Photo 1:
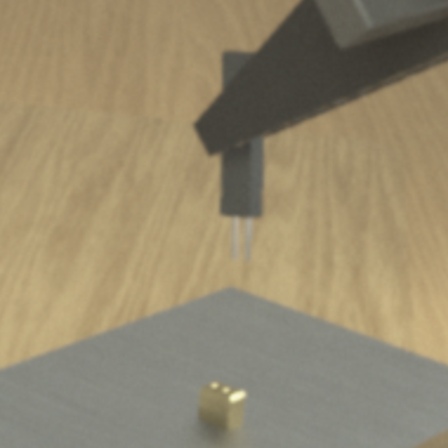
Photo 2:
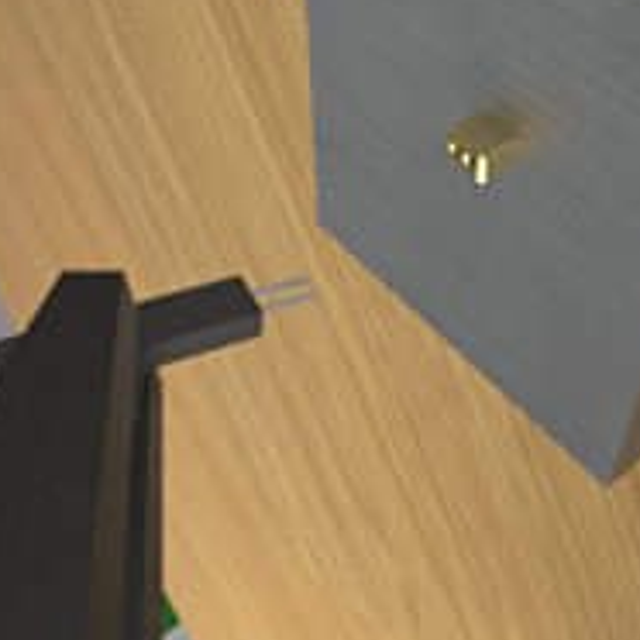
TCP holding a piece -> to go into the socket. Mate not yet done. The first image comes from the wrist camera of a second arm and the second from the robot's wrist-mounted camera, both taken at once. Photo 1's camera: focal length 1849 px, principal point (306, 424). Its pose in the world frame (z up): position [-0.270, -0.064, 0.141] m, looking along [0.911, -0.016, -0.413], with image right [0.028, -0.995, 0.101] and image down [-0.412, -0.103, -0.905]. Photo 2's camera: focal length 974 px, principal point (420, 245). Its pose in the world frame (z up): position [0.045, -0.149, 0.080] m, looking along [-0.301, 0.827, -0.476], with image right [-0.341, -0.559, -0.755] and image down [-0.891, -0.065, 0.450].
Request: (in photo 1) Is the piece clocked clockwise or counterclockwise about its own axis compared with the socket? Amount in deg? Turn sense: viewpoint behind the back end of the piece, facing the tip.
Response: Can't tell exactly from this view: probably between 15° clockwise and 15° counterclockwise. I'd look again from closer, or from another side.
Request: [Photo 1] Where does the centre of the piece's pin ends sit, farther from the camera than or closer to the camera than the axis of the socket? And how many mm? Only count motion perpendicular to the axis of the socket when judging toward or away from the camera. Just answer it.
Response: Closer, 4 mm
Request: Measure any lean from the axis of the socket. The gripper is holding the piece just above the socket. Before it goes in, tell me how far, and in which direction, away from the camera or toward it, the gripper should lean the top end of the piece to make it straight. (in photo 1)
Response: 13 degrees, toward the camera
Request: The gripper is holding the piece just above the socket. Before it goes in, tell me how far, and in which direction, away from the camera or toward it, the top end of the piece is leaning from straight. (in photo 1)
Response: 13 degrees, away from the camera
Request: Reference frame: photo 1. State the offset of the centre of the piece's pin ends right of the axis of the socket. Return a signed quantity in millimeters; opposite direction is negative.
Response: 1
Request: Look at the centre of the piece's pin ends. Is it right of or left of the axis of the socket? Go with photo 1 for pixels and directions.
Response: Right
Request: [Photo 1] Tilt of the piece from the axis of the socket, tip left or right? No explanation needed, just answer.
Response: Right
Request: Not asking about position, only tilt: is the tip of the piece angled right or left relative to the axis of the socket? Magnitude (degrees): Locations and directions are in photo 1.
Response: Right, 4°
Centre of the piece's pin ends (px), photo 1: (240, 259)
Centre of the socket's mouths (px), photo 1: (223, 389)
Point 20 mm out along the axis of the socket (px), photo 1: (232, 278)
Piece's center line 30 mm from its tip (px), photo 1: (243, 71)
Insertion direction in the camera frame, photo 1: [-0.10, 0.91, 0.41]
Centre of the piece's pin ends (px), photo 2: (312, 287)
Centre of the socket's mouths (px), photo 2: (462, 156)
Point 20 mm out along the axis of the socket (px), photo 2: (329, 229)
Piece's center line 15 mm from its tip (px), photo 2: (178, 325)
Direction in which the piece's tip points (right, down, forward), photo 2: [0.85, -0.24, 0.46]
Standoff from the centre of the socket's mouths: 25 mm
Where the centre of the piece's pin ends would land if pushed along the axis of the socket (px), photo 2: (479, 189)
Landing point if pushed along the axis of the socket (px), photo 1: (227, 400)
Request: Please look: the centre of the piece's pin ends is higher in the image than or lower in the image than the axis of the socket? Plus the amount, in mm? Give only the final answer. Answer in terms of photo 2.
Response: Lower, 5 mm
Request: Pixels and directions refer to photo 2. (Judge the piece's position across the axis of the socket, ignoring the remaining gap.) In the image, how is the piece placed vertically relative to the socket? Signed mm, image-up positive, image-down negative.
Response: -5 mm
